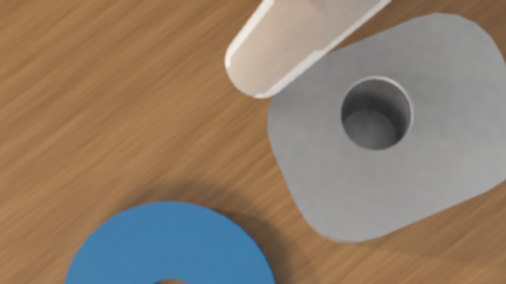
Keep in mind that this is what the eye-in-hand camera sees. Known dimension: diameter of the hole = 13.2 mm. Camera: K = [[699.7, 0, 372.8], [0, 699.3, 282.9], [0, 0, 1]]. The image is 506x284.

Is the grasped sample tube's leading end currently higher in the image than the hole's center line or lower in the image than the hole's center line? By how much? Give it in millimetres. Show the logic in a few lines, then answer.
Leading end at (256,66), hole at (376,114)
Gap along the axis ≈ 12.4 mm
Pushed straight in, it lands at (262,84)
Its miss has a component of 27.6 px up in the image
Scale that way ≈ 5.48 px/mm
Offset = 27.6 / 5.48 = 5.0 mm
=> Higher, 5.0 mm

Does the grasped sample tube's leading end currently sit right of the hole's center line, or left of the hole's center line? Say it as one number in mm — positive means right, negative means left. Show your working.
Leading end at (256,66), hole at (376,114)
Gap along the axis ≈ 12.4 mm
Pushed straight in, it lands at (262,84)
Its miss has a component of 113.4 px left
Scale that way ≈ 5.45 px/mm
Offset = 113.4 / 5.45 = 20.8 mm
=> -20.8

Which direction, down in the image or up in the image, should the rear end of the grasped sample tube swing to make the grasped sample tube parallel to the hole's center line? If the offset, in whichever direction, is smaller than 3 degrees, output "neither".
neither

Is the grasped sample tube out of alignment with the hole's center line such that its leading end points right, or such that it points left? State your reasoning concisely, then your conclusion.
Leading end at (256,66)
20 mm back along its center line: (293,28)
If it were straight, that would be at (241,28)
The difference has a component of 50.8 px right
At about 7.3 px/mm, that's 50.8 / 7.3 = 7.0 mm
Its rear end leans asin(7.0 / 20) = 20° that way, so its leading end points left
=> Left
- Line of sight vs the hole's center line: 12 degrees
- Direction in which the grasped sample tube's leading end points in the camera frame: [-0.41, -0.02, 0.91]
